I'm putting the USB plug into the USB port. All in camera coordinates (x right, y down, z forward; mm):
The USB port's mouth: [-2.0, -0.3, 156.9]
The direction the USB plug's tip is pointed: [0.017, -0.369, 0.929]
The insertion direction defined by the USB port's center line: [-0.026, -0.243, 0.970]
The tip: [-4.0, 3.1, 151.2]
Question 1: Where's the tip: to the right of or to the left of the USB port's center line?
Left
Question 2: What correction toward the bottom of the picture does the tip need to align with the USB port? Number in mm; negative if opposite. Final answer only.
-1.9
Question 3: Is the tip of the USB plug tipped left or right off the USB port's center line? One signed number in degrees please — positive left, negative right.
-2
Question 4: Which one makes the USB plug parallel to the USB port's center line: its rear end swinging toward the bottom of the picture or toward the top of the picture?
Up
